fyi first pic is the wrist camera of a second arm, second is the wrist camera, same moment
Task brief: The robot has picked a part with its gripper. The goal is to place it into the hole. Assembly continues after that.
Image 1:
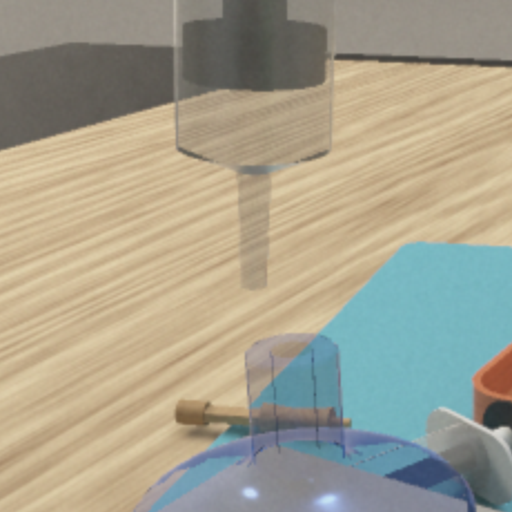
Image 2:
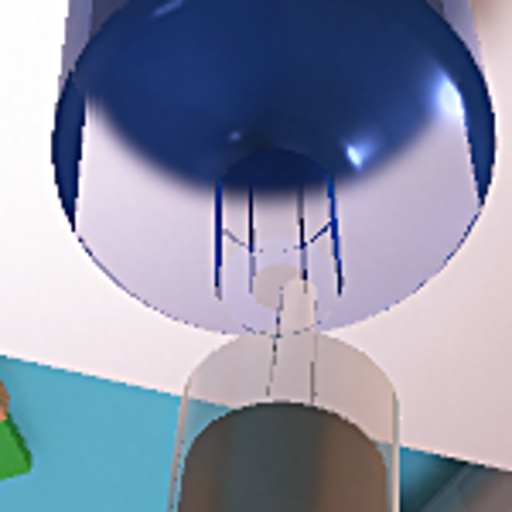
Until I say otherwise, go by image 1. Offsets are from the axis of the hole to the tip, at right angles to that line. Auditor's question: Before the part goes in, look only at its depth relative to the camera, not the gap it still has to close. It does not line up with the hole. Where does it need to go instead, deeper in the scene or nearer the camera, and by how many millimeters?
Deeper in the scene, 6 mm
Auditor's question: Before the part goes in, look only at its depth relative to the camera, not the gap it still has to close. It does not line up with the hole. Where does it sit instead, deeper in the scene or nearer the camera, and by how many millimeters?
Nearer the camera, 6 mm
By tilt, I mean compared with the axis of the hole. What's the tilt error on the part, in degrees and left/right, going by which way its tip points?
5° left
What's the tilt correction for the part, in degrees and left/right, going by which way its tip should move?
5° right
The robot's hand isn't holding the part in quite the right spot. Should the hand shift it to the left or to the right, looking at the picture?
It should shift it to the right.
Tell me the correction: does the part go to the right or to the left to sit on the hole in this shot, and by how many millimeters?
To the right, 4 millimeters
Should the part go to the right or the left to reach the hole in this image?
The right
